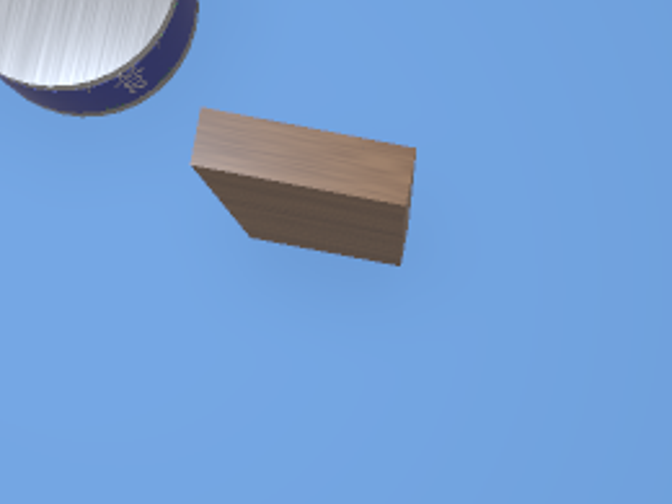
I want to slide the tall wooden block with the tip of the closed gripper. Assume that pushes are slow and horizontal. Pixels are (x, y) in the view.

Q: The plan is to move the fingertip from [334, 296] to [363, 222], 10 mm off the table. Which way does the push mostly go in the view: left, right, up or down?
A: up

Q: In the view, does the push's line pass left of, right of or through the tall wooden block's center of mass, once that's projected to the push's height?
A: Right of it

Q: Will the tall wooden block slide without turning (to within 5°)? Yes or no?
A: No
